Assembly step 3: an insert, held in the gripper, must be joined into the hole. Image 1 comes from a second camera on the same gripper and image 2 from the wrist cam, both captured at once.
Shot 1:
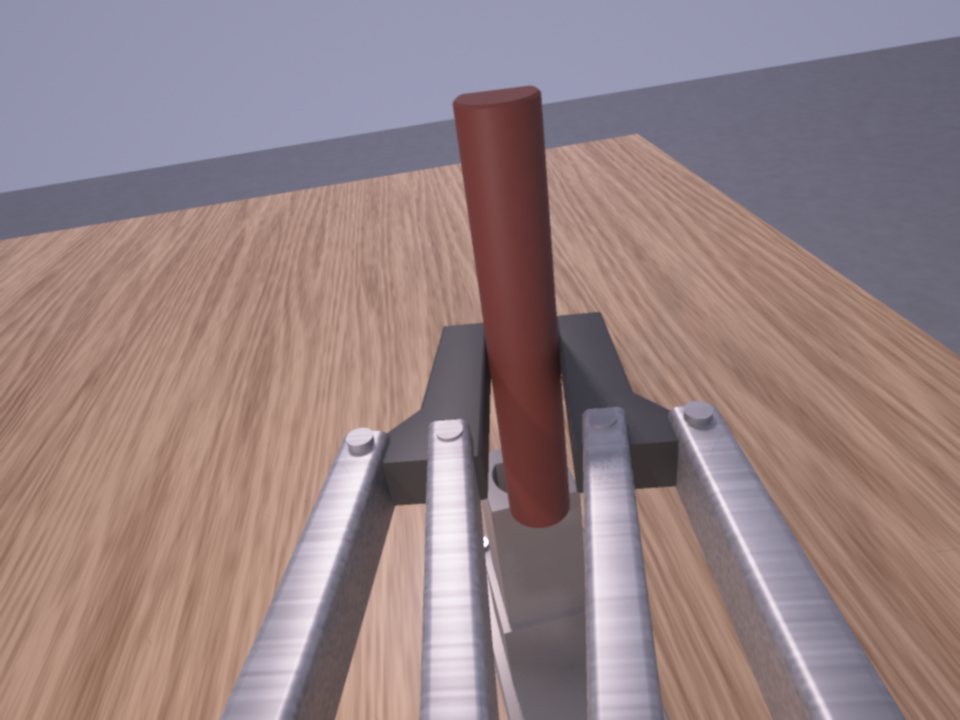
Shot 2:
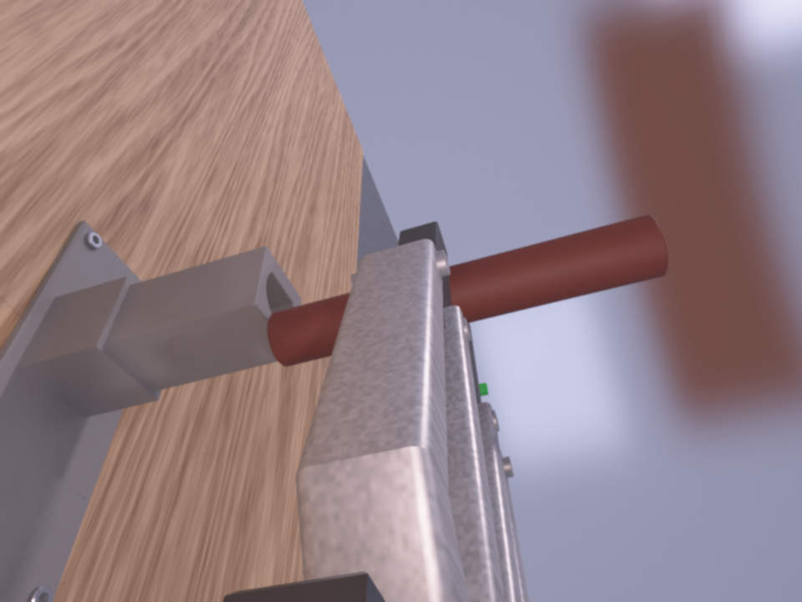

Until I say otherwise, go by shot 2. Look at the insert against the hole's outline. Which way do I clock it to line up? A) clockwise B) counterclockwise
B
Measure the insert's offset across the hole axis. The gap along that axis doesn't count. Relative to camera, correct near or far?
Far
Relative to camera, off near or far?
Near
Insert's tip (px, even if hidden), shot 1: (539, 506)
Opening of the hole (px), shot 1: (524, 471)
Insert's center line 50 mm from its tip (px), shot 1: (521, 332)
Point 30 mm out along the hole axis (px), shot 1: (513, 379)
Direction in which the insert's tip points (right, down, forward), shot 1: [0.12, 0.83, 0.54]
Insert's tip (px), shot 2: (279, 339)
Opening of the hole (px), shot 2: (281, 301)
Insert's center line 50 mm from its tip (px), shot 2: (462, 293)
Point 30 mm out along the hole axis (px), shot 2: (380, 274)
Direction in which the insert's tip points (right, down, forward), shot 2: [-0.95, 0.24, 0.19]
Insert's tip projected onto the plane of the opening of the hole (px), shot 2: (275, 340)
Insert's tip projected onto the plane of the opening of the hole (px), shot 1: (540, 509)
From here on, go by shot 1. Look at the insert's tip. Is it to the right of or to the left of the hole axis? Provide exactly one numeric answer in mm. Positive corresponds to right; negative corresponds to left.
2.9
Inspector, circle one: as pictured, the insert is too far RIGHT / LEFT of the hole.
Right
